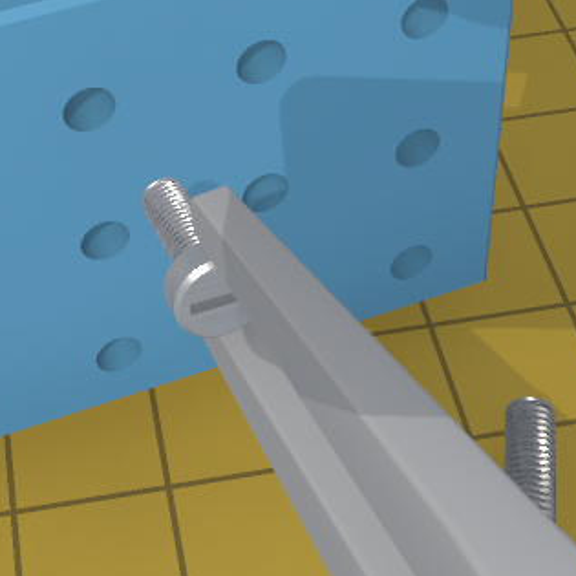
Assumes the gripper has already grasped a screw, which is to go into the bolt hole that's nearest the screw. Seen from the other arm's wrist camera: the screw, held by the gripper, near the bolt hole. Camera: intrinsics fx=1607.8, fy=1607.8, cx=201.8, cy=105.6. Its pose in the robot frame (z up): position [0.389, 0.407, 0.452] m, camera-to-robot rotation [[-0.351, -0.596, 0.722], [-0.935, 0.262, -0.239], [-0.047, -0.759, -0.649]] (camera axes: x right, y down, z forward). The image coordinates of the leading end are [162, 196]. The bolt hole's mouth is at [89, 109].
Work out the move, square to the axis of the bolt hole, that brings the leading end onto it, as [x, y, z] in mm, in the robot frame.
[0.0, 3.3, -0.7]
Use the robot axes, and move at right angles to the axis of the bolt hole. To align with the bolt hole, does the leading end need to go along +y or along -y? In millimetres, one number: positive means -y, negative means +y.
-3.3
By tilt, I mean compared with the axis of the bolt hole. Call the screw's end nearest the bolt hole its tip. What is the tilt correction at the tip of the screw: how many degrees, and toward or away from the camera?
8° toward the camera
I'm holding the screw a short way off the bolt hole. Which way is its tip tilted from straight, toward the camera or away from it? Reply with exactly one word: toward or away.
away
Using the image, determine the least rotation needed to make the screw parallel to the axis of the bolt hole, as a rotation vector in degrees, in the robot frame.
[0, -8, 1]
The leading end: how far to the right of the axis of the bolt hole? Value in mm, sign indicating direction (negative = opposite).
+3.3
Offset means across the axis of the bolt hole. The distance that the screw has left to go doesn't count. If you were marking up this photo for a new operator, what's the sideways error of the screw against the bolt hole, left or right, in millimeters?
Right, 3.3 mm
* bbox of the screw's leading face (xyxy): [141, 176, 184, 215]
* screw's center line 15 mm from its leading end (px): [201, 264]
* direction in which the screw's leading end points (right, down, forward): [-0.33, -0.49, 0.81]
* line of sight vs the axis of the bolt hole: 42°
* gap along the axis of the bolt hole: 20.6 mm
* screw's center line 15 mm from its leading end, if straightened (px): [204, 276]
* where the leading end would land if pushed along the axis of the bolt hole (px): [112, 99]
